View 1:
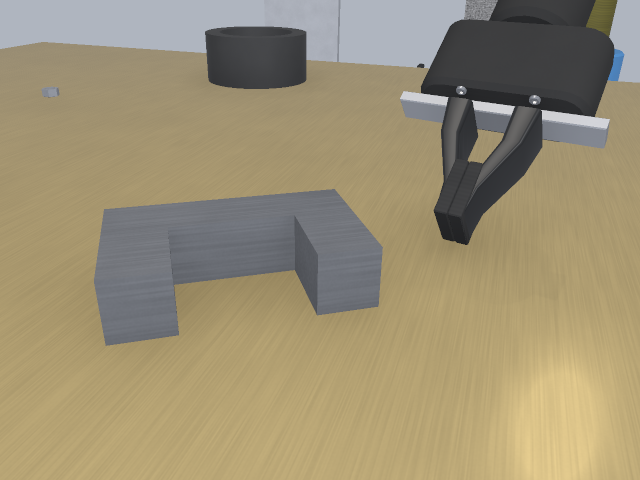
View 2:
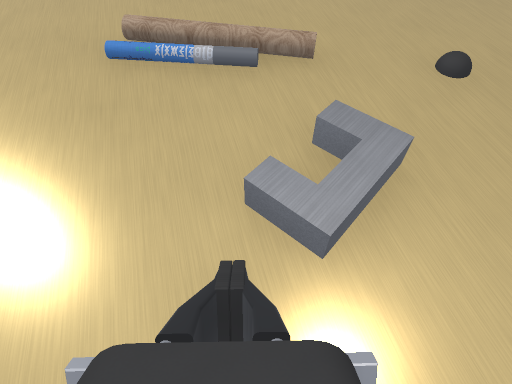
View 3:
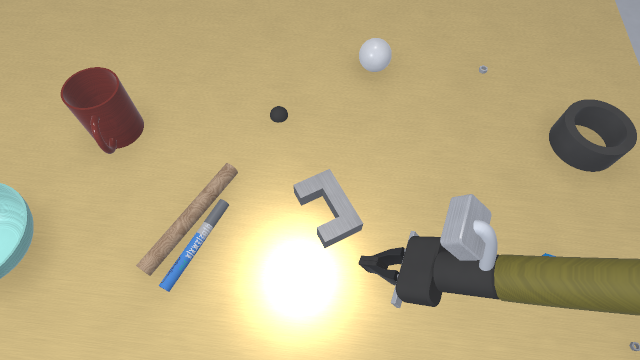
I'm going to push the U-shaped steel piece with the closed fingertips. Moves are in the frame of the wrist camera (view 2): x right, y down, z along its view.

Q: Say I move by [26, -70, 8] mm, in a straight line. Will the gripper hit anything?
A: No

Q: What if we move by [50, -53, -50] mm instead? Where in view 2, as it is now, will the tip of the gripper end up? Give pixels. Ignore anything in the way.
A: [365, 172]

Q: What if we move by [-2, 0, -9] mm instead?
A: [228, 289]

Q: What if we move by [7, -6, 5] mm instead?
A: [247, 270]

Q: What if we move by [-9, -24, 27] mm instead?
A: [220, 230]

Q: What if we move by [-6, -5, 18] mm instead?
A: [225, 266]
